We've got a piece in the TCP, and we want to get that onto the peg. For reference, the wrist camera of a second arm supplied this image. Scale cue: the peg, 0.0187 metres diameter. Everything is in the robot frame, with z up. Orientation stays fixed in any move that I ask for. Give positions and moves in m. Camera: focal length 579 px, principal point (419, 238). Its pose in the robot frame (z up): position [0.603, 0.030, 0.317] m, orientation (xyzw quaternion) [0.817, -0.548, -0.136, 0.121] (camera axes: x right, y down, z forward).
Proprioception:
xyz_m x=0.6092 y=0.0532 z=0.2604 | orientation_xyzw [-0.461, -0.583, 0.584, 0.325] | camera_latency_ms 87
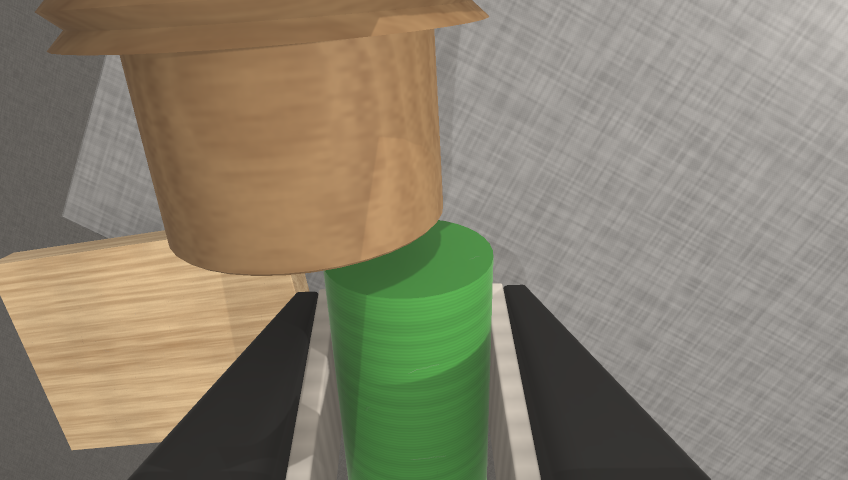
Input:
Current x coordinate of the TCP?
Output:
0.6092
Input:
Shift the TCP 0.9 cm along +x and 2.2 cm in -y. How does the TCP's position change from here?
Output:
x=0.0090 y=-0.0220 z=0.0000
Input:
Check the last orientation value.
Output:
[-0.461, -0.583, 0.584, 0.325]
